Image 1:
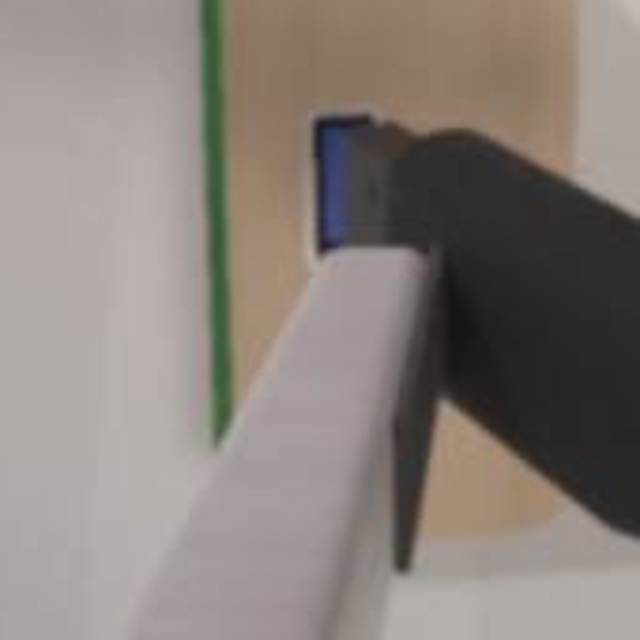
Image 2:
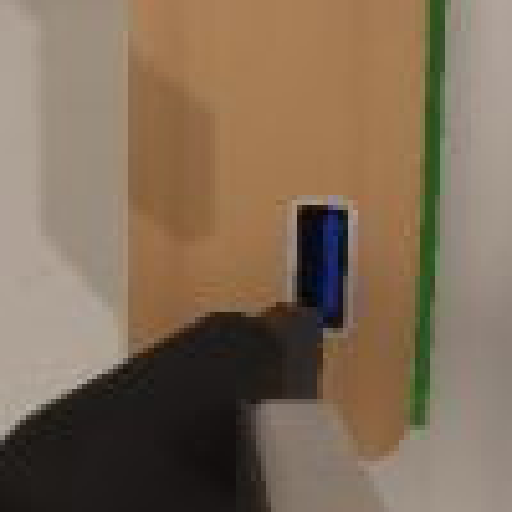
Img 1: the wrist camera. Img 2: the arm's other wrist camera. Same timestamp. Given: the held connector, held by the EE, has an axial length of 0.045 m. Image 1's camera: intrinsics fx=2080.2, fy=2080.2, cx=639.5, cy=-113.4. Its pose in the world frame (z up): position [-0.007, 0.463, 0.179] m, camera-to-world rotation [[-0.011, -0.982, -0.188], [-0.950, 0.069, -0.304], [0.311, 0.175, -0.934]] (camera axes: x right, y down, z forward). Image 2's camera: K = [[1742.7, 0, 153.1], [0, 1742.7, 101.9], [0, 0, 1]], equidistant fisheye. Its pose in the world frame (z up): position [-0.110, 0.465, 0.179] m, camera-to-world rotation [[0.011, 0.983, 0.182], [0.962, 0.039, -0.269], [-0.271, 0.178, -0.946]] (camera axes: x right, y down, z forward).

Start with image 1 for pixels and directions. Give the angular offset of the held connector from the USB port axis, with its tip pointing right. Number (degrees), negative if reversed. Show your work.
Tip at (367, 201)
30 mm back along its center line: (573, 336)
If it were straight, that would be at (409, 363)
The difference has a component of 167.4 px right
At about 16.51 px/mm, that's 167.4 / 16.51 = 10.1 mm
Its rear end leans asin(10.1 / 30) = 20° that way, so its tip points left
Answer: -20
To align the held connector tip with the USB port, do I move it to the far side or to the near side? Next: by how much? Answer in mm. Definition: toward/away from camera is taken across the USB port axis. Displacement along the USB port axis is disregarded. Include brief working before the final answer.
Image 1: tip at (367, 201), USB port at (345, 188)
Image 2: tip at (299, 368), USB port at (321, 267)
Let g be the gap along the axis, d the offset away from image 1's camera, and s the offset to the right in image 1
s ≈ 1.5 mm
In image 1 it looks 1.3 mm out along the axis: 0.33 g + 0.95 d - 0.01 s = 1.3
In image 2 it looks 9.2 mm out along the axis: 0.29 g - 0.87 d + 0.4 s = 9.2
Solving: g = 16.6 mm, d = -4.4 mm
Answer: 4.4 mm to the far side
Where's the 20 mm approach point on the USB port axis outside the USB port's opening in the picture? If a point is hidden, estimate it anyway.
(365, 275)
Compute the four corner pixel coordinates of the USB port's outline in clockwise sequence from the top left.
(312, 116), (374, 112), (377, 258), (315, 262)
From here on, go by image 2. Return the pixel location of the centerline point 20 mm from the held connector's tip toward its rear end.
(192, 441)
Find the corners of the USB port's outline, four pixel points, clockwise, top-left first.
(297, 204), (349, 206), (344, 329), (294, 326)
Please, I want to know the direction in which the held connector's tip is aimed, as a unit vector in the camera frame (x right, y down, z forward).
[0.50, -0.16, 0.85]
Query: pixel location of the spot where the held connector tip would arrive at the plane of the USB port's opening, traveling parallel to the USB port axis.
(314, 311)
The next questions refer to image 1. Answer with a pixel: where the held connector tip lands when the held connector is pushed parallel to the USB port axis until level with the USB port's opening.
(350, 134)
